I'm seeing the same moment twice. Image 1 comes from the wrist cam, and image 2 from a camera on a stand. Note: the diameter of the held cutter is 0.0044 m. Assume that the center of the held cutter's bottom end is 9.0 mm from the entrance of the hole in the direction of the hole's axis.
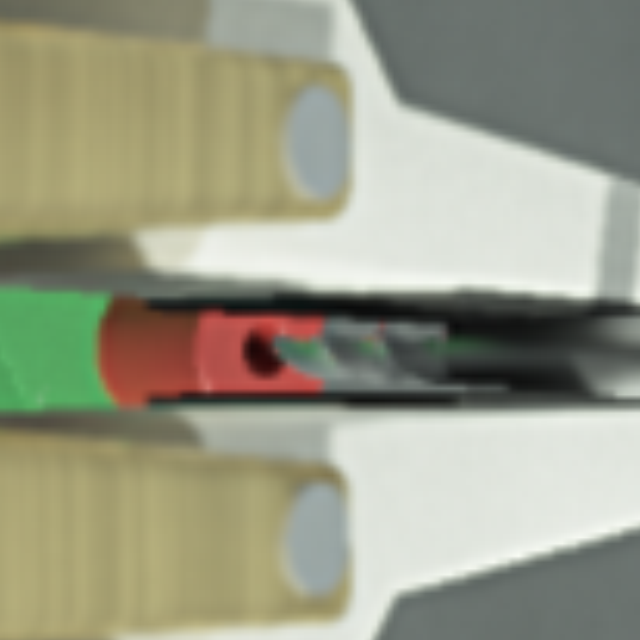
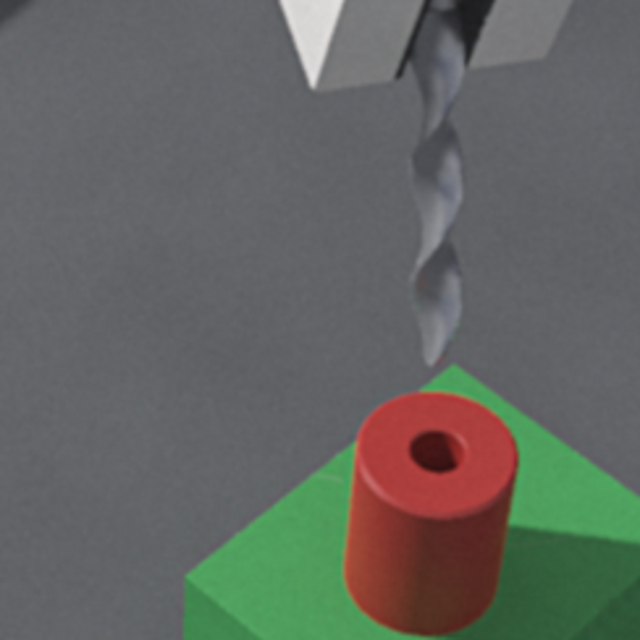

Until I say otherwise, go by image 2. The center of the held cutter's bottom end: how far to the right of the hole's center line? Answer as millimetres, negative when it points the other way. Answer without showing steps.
-1.3
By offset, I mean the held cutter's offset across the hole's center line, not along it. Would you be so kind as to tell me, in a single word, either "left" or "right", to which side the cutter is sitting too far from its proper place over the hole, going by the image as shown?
left
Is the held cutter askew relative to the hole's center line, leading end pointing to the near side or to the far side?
near side
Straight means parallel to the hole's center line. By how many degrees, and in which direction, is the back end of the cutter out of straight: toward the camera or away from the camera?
14°, away from the camera
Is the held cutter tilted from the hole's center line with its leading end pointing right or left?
right
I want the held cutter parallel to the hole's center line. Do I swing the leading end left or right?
left
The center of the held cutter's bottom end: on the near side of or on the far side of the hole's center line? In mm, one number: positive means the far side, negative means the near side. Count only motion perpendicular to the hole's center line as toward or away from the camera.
3.1
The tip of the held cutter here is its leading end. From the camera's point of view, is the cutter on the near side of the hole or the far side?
The far side.
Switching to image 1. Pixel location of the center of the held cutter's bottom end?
(295, 350)
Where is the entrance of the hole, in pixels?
(266, 350)
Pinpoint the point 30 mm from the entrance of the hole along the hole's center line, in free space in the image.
(503, 355)
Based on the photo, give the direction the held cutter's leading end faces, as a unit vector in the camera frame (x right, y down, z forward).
[-0.48, -0.02, 0.88]
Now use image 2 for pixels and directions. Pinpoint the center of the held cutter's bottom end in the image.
(435, 350)
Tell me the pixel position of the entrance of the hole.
(438, 450)
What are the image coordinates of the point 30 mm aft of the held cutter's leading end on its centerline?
(436, 25)
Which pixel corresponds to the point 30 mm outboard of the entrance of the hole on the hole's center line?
(473, 200)
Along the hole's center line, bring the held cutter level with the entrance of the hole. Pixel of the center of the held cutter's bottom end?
(426, 420)
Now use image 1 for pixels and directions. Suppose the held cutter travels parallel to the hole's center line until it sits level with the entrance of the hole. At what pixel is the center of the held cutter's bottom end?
(233, 348)
